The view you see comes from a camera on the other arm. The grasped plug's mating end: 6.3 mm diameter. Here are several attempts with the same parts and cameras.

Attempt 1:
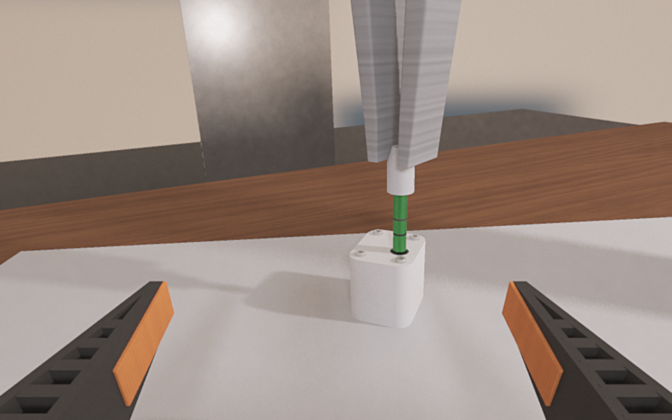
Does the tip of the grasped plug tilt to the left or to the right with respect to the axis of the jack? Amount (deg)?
0°
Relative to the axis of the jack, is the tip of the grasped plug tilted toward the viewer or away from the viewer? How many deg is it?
0°
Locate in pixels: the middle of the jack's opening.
(399, 251)
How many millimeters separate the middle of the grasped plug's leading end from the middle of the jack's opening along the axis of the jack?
0 mm

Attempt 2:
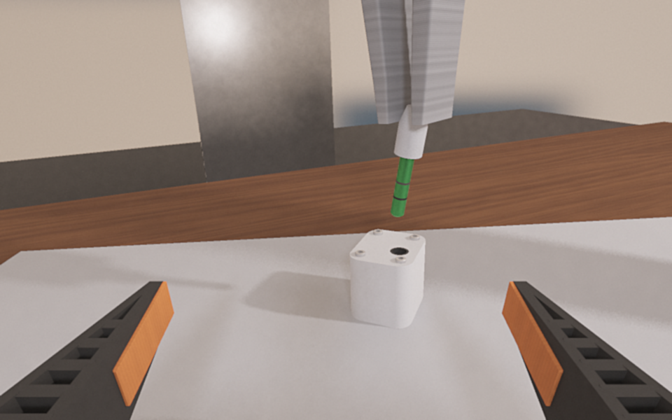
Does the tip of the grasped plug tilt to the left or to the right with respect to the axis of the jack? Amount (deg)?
8° left
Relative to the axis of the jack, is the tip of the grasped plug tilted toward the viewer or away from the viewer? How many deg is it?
6° away
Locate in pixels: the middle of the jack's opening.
(399, 251)
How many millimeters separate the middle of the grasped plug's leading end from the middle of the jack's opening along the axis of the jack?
18 mm

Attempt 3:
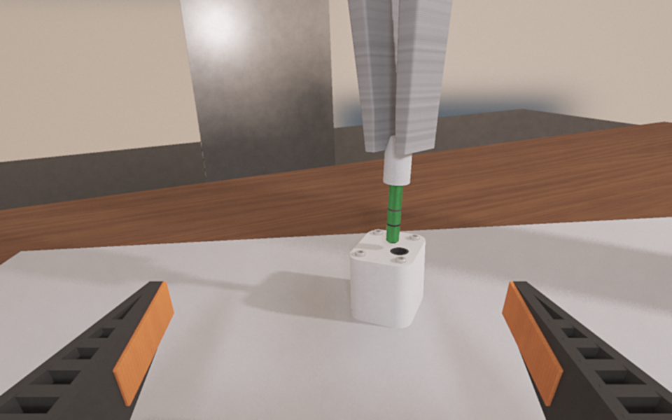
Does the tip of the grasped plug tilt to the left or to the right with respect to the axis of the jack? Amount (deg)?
3° left
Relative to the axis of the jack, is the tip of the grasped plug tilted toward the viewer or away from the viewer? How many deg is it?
1° toward
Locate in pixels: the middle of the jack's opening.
(399, 251)
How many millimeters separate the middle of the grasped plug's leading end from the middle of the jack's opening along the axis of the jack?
4 mm

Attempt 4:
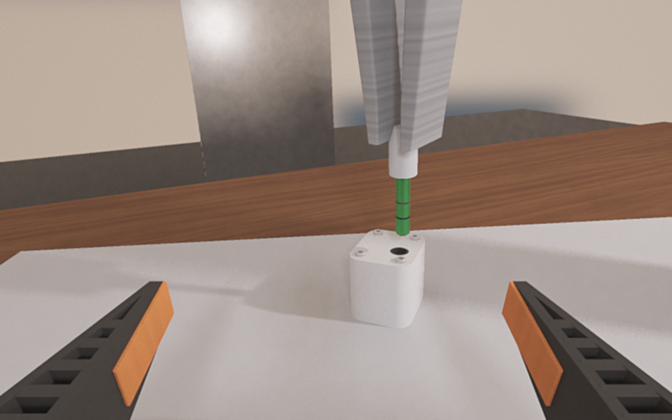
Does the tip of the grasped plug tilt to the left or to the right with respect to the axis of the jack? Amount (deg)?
1° right
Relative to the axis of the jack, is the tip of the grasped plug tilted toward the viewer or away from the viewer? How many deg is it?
6° away
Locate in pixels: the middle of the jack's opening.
(399, 251)
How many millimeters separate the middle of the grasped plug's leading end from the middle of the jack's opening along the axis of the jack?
10 mm

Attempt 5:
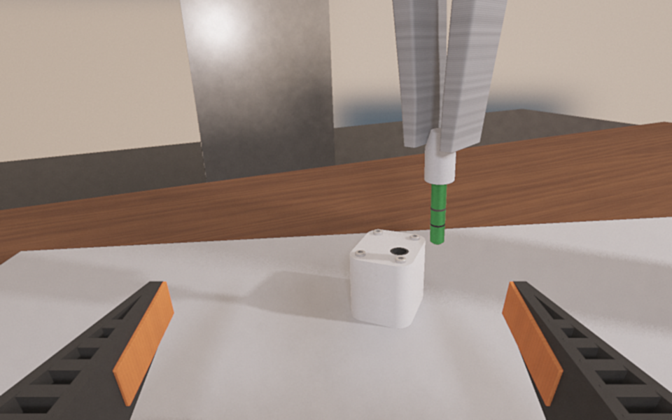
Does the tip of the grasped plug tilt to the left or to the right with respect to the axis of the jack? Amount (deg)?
1° right
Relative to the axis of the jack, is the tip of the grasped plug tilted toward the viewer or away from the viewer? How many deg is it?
5° away
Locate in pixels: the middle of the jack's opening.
(399, 251)
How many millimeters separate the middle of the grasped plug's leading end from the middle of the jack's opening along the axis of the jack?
10 mm

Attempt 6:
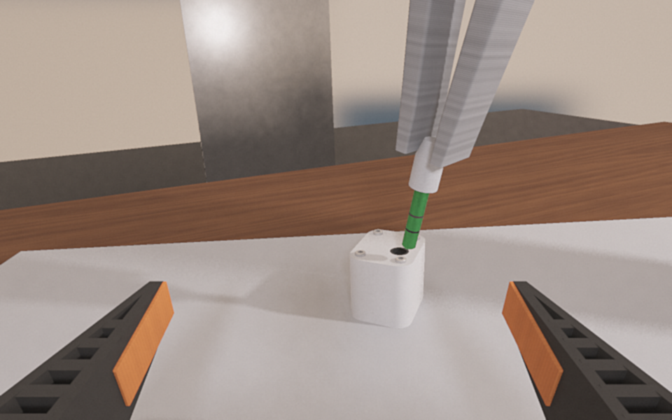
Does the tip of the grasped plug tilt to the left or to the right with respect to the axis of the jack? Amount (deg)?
10° left
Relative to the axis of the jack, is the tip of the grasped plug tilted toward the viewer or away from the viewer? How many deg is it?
6° away
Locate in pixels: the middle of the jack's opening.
(399, 251)
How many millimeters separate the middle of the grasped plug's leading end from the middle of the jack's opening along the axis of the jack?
7 mm

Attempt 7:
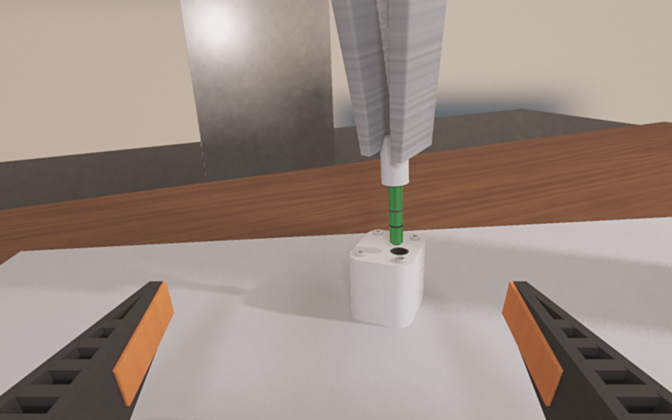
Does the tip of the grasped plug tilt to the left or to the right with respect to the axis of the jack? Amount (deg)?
2° right
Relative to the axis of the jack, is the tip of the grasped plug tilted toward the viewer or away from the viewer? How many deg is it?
0°
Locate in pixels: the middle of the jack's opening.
(399, 251)
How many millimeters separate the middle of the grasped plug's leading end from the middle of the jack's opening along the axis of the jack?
5 mm

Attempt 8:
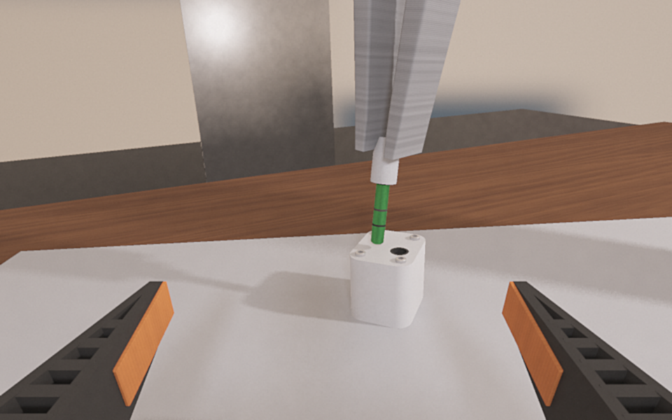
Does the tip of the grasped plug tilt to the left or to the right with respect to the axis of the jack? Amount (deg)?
6° left
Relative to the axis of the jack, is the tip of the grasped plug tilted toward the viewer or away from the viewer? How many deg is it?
8° toward
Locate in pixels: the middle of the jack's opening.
(399, 251)
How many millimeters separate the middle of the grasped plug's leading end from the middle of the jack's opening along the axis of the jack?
3 mm
